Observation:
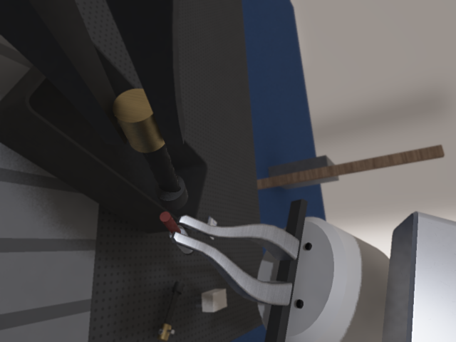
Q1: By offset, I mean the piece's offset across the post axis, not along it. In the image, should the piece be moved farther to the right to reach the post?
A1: No

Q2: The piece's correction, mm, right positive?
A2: -4 mm

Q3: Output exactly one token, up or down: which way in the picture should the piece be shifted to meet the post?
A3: down

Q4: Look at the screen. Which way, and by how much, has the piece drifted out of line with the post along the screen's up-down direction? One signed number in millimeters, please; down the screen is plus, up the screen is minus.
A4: -10 mm

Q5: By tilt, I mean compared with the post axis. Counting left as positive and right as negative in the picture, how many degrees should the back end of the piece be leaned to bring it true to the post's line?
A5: 1.5°

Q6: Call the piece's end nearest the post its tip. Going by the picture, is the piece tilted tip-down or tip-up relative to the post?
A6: tip-down
